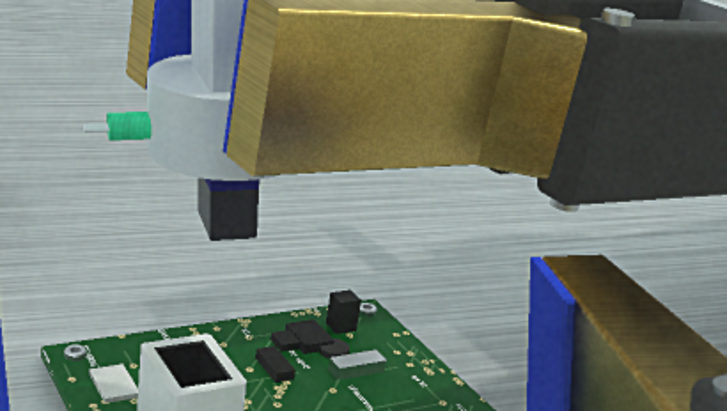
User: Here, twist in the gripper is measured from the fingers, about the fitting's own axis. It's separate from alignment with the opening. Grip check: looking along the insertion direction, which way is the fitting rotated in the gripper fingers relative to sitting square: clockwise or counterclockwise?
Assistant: Clockwise

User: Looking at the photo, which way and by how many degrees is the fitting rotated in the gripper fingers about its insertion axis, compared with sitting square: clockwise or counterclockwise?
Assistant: clockwise, 17°

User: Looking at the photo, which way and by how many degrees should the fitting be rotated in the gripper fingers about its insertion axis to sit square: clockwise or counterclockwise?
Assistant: counterclockwise, 17°

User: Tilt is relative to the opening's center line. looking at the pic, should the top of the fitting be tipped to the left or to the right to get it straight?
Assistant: right

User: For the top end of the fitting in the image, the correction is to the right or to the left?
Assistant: right

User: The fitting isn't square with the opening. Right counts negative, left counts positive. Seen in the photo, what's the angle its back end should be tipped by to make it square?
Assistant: -4°

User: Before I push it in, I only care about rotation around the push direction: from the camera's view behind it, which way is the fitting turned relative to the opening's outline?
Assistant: Clockwise

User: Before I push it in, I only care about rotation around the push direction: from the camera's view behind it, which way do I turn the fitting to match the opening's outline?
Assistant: Counterclockwise

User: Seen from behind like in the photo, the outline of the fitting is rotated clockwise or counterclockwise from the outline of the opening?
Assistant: clockwise

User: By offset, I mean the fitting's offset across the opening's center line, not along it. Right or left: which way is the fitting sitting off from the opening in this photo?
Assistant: right

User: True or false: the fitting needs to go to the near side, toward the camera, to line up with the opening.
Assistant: True

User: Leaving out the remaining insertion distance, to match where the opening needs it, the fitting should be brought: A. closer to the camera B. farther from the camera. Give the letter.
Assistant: A

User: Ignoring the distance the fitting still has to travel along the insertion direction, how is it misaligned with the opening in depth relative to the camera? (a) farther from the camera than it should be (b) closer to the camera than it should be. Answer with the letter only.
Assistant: a
